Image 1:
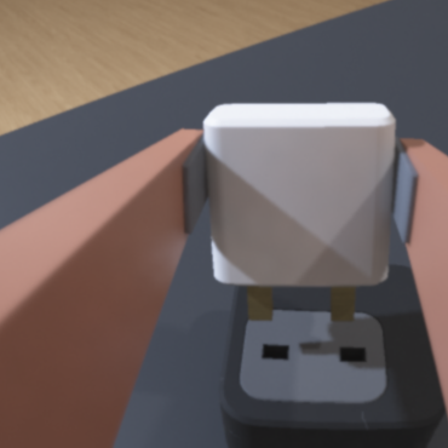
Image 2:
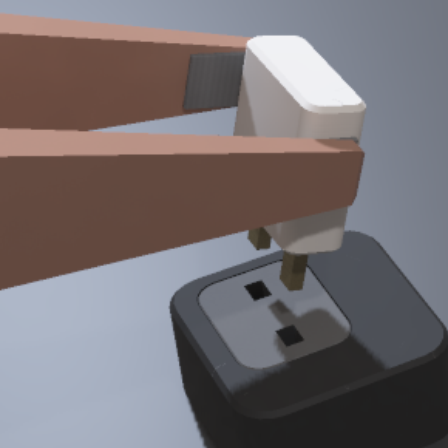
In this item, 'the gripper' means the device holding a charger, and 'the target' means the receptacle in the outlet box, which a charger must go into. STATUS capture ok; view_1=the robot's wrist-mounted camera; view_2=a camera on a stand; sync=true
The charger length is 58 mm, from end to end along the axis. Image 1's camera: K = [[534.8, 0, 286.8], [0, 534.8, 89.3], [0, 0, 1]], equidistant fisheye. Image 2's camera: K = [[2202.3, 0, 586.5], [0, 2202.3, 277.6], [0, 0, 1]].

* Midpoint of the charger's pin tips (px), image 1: (301, 318)
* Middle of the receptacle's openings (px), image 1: (314, 353)
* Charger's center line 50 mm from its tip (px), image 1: (300, 144)
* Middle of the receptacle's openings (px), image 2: (273, 312)
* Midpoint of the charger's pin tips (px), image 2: (274, 265)
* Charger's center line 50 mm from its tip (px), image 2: (301, 98)
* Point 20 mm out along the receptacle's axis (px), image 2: (265, 255)
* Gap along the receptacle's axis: 12.3 mm
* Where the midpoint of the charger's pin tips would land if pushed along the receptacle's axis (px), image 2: (279, 300)
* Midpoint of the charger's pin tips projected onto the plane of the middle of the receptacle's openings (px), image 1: (299, 343)
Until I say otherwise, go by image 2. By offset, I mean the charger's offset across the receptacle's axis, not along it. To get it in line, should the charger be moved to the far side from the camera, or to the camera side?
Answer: To the camera side, 5.1 mm.
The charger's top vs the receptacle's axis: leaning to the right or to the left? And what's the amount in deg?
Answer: Right, 15°
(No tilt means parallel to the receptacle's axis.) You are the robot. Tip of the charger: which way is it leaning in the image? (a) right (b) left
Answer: b
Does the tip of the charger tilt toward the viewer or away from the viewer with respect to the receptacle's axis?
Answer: Toward
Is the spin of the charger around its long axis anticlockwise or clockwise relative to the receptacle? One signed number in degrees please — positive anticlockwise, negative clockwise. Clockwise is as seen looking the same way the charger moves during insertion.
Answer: 0
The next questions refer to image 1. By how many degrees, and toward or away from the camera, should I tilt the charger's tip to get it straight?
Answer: 16 degrees, away from the camera.
